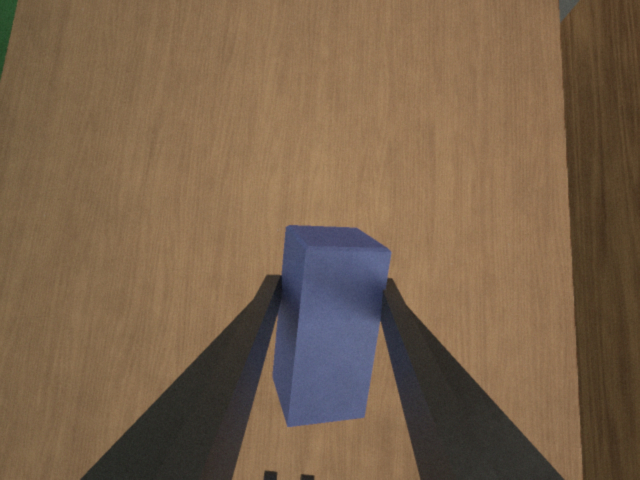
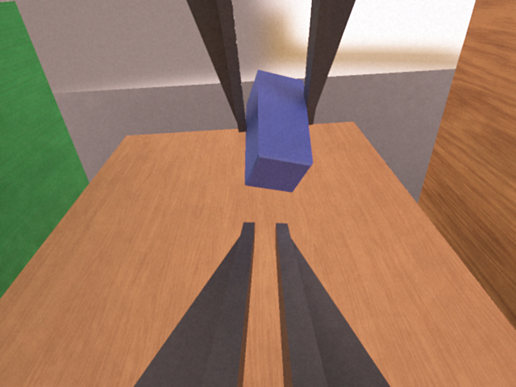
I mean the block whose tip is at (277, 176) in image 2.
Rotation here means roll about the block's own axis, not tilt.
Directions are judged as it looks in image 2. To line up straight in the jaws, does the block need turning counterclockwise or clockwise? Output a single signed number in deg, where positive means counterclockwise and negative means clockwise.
18
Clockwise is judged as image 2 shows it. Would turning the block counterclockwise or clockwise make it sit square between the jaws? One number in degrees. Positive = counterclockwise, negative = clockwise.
18
